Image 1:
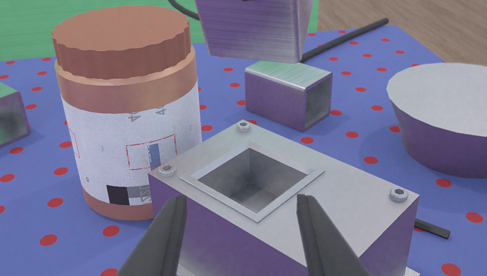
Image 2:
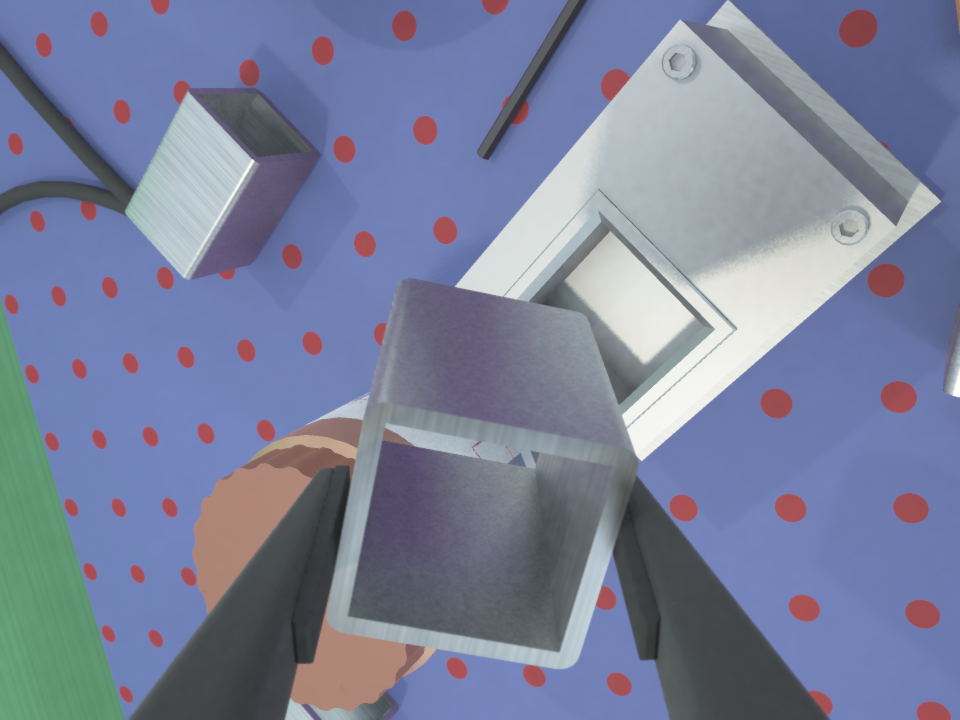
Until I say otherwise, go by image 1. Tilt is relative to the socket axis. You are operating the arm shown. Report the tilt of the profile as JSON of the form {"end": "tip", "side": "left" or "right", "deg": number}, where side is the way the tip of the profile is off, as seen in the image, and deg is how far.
{"end": "tip", "side": "right", "deg": 5}
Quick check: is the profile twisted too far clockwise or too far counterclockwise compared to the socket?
counterclockwise
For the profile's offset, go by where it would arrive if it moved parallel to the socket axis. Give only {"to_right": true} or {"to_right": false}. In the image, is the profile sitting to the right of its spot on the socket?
{"to_right": true}
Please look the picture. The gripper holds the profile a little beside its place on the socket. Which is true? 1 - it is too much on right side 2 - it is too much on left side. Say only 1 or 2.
1
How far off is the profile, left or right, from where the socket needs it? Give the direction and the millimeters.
4 mm right
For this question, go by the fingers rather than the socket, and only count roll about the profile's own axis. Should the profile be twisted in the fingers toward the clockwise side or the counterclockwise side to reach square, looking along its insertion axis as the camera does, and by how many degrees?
the counterclockwise side, 12 degrees
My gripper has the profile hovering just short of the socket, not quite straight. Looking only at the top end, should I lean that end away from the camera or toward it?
Away from the camera.
